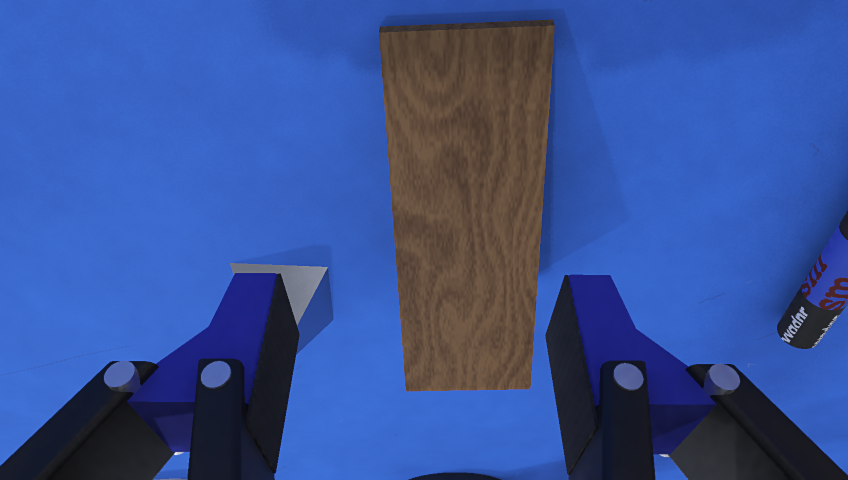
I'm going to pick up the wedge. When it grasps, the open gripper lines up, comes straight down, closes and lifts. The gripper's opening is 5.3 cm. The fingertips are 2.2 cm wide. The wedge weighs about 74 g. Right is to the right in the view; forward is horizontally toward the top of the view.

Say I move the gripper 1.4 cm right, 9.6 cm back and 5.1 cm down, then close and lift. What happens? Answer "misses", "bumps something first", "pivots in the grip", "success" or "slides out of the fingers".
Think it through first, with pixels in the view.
Open fingertips: (392, 337) and (527, 337)
Their height above the table: 2.1 cm
Way in: clear.
The fingers overlap it by 2.5 cm from their tips.
Width at the pads: 4.3 cm
Once gripped, the pads press on it head-on.
Weight: about 74 g
Center of mass: (465, 253), 3.9 cm horizontally from the middle of where it's gripped
The pads can hold that.
Answer: success

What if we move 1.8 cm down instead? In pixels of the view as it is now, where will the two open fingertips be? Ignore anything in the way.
(303, 238) and (542, 239)

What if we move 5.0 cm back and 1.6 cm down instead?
(331, 358) and (515, 359)

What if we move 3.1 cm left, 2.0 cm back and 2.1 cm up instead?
(139, 448) and (398, 449)

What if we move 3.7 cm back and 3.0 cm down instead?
(330, 292) and (515, 292)

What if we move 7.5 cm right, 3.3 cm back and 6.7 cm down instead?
(574, 190) and (738, 191)

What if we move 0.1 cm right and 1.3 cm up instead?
(285, 362) and (569, 363)

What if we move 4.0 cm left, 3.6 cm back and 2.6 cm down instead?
(186, 302) and (374, 303)
